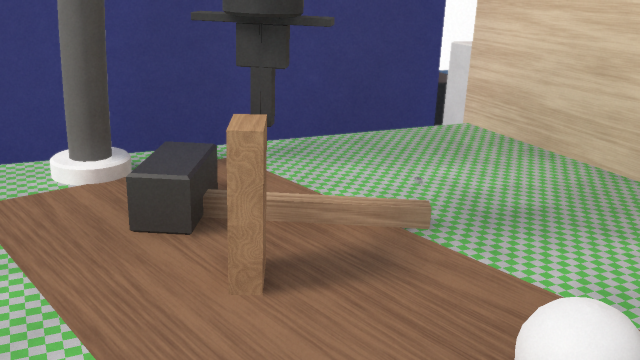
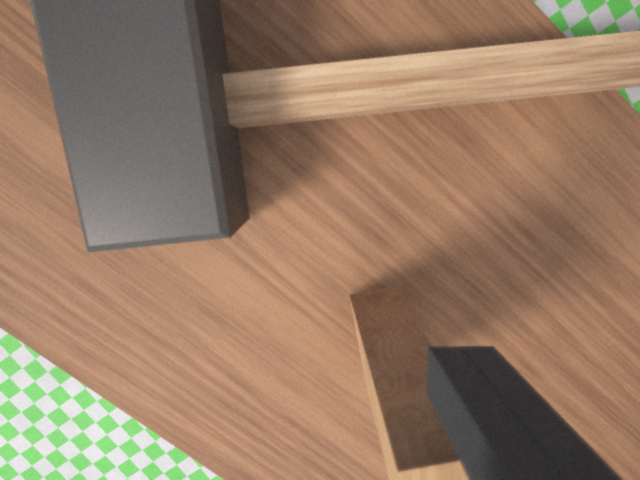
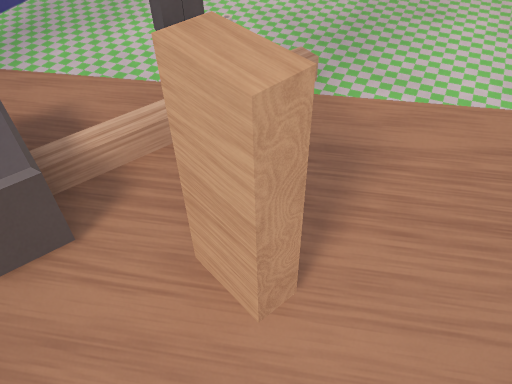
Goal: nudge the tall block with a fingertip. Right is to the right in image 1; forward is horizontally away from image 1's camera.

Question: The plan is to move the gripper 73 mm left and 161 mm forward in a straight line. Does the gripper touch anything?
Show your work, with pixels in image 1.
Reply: Path of the gripper's tip: [262, 124] to [207, 86]
Height above the table: 116 mm to 116 mm
Nothing is in the way.
Answer: No.
